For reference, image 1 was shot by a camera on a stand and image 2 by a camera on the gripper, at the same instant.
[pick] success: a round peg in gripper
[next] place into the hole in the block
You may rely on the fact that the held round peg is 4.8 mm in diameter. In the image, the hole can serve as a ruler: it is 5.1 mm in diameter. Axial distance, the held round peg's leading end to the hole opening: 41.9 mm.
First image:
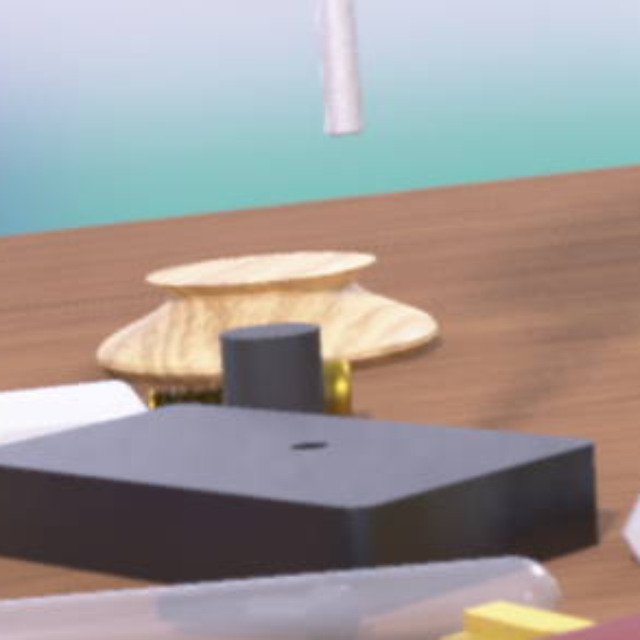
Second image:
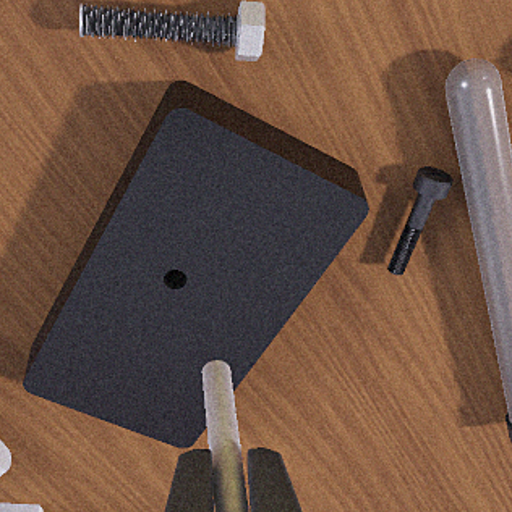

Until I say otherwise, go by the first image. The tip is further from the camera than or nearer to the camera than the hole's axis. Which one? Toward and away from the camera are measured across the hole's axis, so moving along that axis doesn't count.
Nearer

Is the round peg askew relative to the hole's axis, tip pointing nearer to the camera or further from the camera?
Further

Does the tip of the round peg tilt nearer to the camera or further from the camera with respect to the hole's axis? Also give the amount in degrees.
2° further
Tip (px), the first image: (345, 133)
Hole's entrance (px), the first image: (309, 446)
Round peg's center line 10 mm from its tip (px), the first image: (339, 54)
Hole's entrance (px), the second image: (175, 279)
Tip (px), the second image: (216, 370)
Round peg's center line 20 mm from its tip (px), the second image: (225, 455)
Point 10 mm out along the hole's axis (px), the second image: (174, 307)
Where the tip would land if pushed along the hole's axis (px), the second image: (210, 239)
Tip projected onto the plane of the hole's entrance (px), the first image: (367, 455)
